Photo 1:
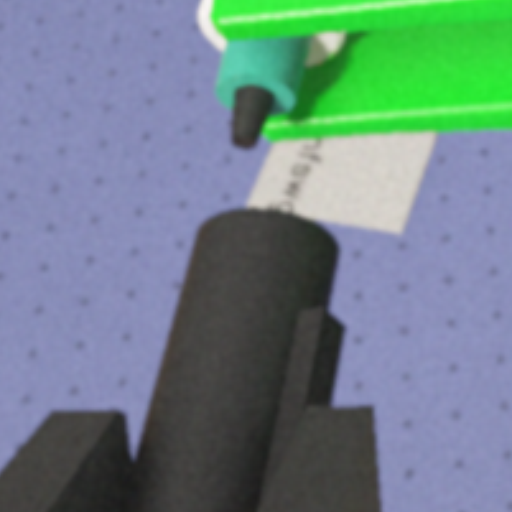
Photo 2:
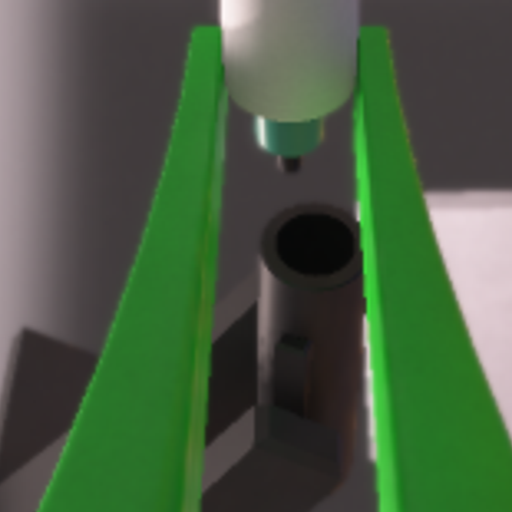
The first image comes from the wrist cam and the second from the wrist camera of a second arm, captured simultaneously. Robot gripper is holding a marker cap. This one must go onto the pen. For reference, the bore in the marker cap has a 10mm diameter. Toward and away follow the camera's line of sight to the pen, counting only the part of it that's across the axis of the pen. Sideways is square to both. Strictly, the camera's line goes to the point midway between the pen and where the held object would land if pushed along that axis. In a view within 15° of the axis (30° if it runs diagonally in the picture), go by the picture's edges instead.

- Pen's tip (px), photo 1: (243, 142)
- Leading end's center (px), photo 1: (269, 242)
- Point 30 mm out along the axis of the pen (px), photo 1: (170, 436)
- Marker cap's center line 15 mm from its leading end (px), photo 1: (235, 388)
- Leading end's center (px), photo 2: (315, 243)
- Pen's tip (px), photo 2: (290, 166)
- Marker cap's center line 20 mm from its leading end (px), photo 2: (310, 344)
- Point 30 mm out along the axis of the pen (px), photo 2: (290, 322)
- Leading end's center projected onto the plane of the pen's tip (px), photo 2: (316, 189)
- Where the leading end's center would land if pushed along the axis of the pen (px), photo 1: (288, 158)
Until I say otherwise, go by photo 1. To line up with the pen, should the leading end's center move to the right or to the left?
Left
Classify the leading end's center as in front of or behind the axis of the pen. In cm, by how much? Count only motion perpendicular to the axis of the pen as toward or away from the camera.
Behind, 0.2 cm
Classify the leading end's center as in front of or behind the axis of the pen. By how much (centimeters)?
Behind, 0.2 cm
